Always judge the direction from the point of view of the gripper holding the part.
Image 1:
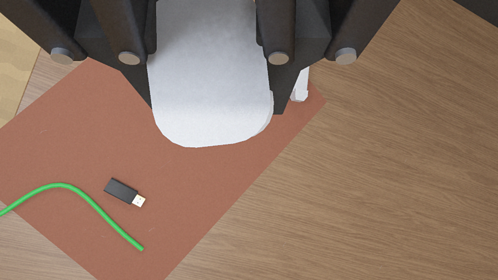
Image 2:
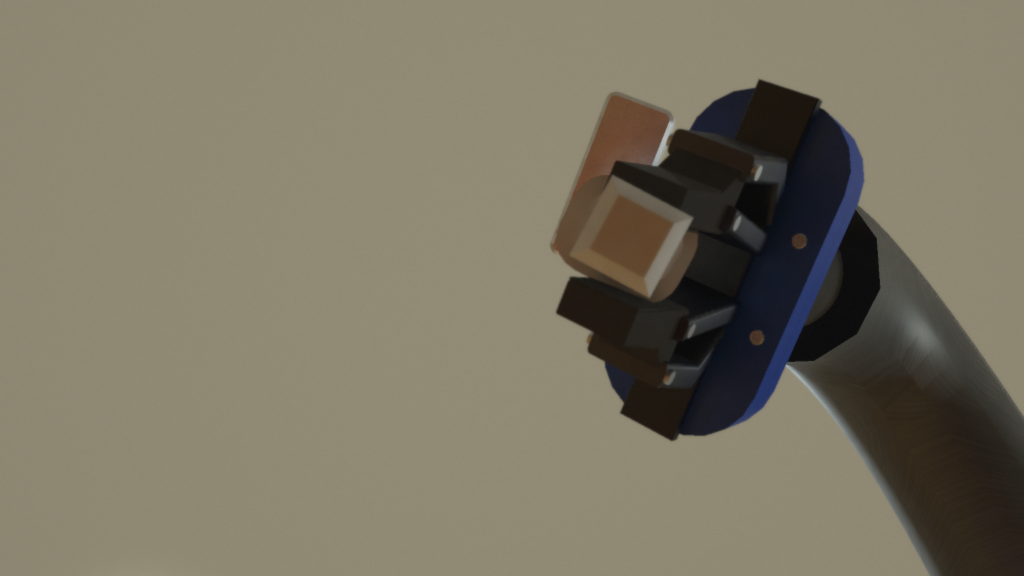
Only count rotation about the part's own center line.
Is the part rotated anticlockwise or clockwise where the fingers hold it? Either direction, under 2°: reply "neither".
anticlockwise
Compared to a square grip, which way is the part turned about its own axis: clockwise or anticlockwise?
anticlockwise
